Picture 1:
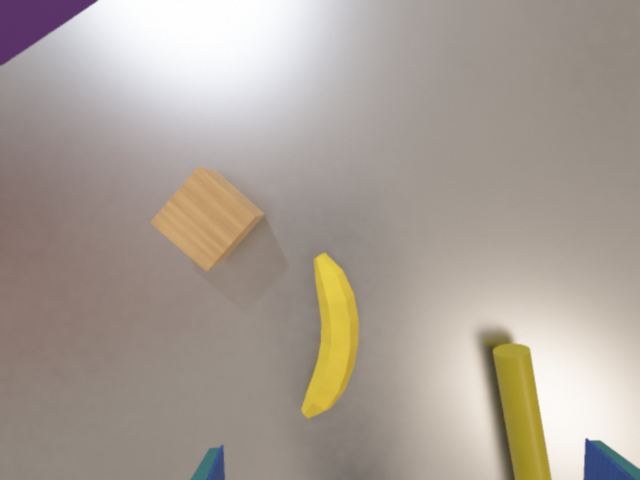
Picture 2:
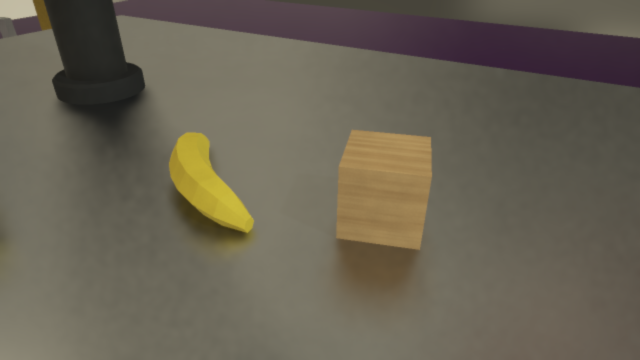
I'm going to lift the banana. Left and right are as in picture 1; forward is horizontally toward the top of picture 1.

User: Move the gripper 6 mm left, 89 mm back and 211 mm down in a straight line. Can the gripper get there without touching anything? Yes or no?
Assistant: Yes
